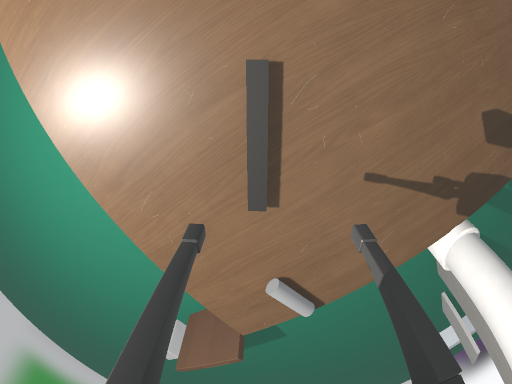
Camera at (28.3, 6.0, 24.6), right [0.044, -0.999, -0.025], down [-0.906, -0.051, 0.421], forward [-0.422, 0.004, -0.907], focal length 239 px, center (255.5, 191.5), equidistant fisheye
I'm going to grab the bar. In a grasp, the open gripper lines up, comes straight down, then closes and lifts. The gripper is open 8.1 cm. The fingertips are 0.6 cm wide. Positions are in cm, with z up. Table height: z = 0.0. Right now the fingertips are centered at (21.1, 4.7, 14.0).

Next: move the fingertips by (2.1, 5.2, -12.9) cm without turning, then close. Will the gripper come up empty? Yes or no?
Yes

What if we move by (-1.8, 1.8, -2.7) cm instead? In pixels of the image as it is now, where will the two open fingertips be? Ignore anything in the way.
(189, 227) and (307, 229)

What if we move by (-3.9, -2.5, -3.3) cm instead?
(251, 251) and (355, 249)

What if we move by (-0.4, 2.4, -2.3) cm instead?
(177, 212) and (303, 214)

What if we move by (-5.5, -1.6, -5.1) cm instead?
(240, 250) and (334, 250)

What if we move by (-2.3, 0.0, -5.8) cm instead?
(221, 214) and (322, 214)

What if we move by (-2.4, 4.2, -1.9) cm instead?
(155, 238) and (272, 242)

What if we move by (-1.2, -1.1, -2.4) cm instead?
(230, 226) and (351, 226)

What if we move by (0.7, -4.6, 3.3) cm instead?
(298, 266) and (447, 253)
